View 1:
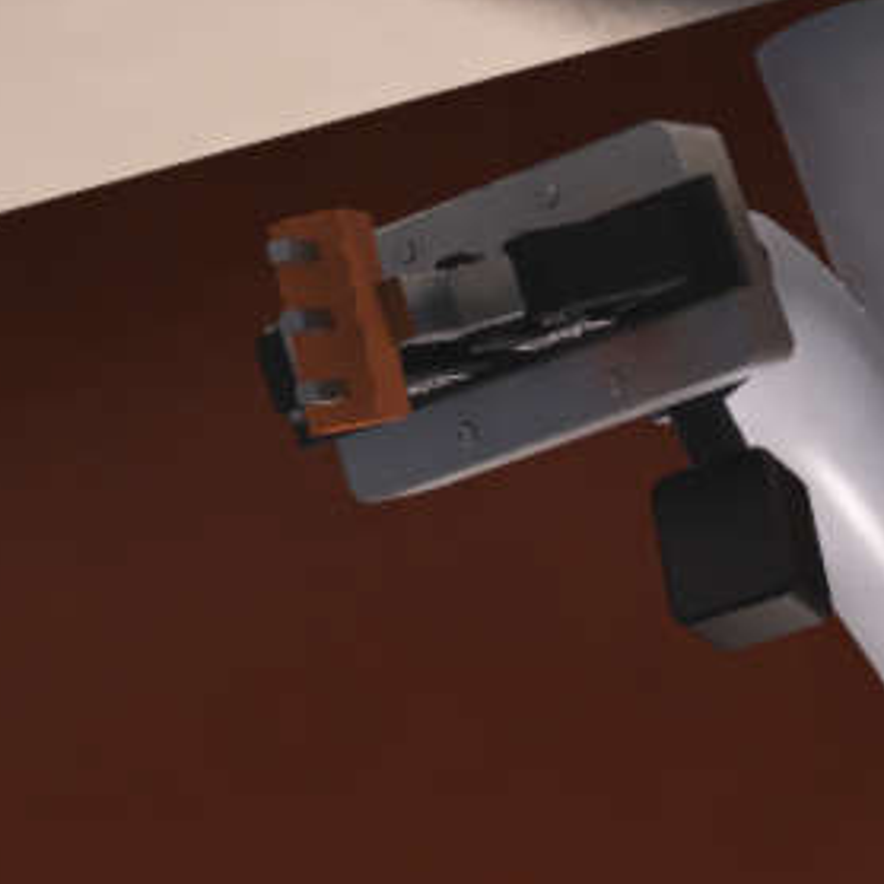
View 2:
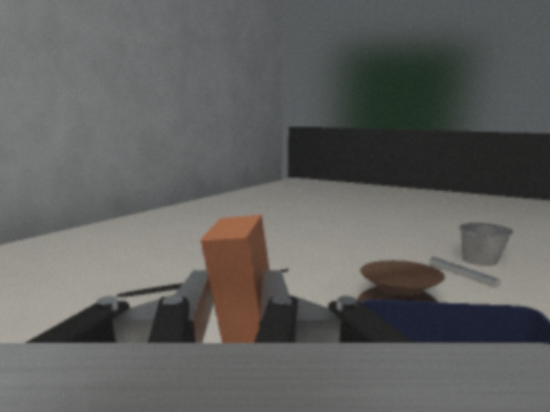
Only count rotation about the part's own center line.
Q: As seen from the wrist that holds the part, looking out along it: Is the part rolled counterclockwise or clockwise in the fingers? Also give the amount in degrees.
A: Counterclockwise, 7.4°
